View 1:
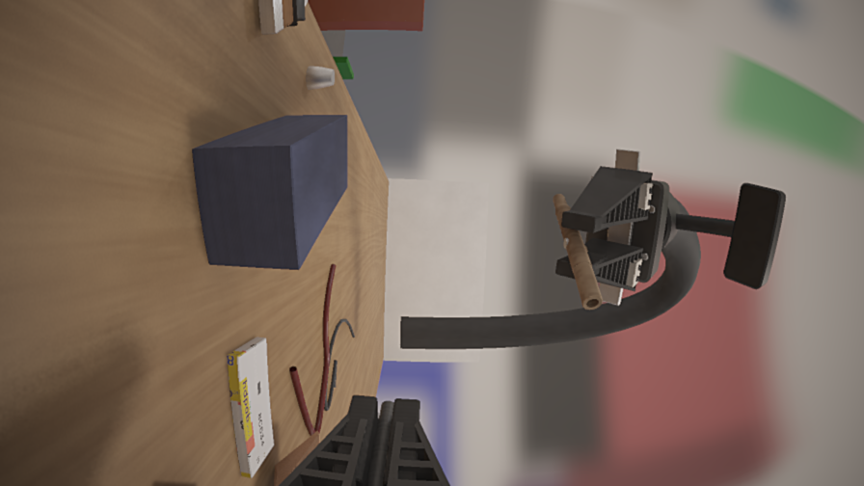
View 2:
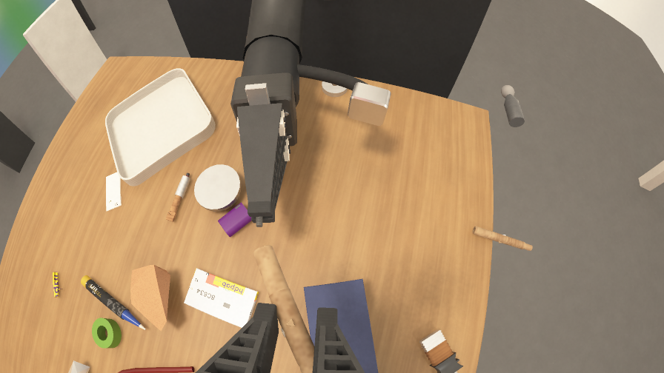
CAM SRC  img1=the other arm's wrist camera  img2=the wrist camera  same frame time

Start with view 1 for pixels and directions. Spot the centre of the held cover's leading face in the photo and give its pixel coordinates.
(592, 303)

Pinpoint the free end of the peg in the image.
(388, 406)

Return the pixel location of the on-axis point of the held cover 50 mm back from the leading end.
(571, 234)

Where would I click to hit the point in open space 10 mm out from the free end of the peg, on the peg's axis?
(391, 387)

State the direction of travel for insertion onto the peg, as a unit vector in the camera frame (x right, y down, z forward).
[-0.02, 0.34, -0.94]

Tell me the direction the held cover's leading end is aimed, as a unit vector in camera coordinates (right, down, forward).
[-0.07, 0.64, -0.77]

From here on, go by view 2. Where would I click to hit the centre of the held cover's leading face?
(262, 249)

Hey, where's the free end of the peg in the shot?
(259, 226)

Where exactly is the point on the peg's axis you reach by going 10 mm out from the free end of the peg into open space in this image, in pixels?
(259, 238)

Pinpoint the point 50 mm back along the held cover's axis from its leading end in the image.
(304, 350)

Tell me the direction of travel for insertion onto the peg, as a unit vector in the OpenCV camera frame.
[-0.07, -0.88, 0.47]

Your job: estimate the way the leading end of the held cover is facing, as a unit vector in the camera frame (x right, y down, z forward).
[-0.41, -0.79, 0.46]

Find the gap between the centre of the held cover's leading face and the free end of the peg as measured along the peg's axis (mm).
45.3 mm

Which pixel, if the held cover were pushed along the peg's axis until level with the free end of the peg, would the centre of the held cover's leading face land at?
(265, 167)

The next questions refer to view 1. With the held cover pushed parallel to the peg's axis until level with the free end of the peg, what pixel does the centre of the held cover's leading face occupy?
(634, 362)

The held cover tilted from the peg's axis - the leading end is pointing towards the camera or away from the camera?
Away

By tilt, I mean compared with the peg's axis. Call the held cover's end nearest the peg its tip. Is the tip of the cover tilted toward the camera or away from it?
away

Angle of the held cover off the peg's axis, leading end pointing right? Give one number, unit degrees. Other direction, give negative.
-8

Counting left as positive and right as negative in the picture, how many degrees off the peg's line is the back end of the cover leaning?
-8°

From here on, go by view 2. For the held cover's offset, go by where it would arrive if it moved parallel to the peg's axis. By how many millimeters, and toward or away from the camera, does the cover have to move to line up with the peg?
88.3 mm away from the camera.

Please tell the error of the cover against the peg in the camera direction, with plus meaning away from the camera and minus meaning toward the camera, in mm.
-88.3 mm
